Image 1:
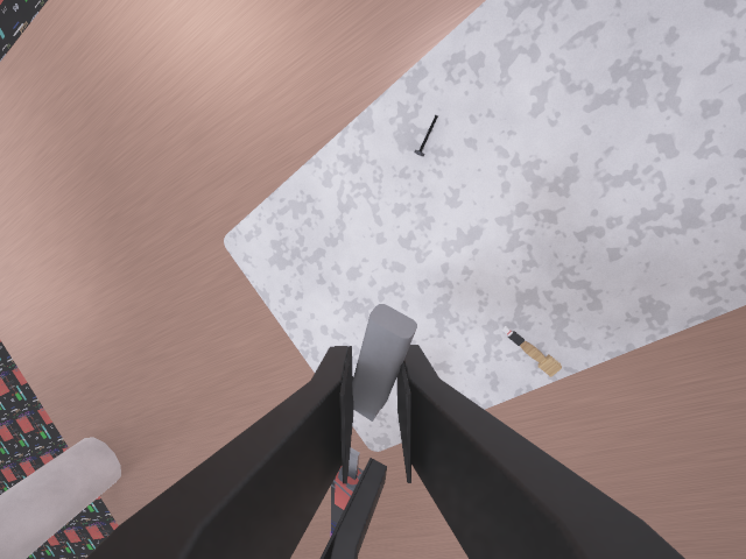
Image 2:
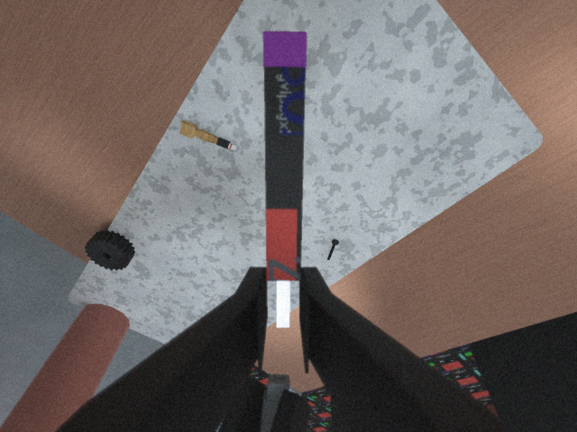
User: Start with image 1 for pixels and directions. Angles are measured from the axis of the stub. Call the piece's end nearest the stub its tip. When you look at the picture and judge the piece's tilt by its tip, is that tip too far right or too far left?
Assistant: The tip is too far left.
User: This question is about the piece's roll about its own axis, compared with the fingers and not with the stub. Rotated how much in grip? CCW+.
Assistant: -31°
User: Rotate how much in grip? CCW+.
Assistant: +31°
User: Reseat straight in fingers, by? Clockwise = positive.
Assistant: -31°
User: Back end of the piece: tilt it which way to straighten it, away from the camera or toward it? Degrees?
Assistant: Away from the camera, 2°
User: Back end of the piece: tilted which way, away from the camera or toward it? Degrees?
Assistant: Toward the camera, 2°
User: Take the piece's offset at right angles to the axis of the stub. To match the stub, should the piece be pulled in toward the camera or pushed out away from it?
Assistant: Pulled in
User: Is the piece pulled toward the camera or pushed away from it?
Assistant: pushed
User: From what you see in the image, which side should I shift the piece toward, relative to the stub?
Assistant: The left
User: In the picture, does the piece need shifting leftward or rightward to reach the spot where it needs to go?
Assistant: It needs shifting leftward.
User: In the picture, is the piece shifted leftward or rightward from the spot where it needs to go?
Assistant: It's shifted rightward.
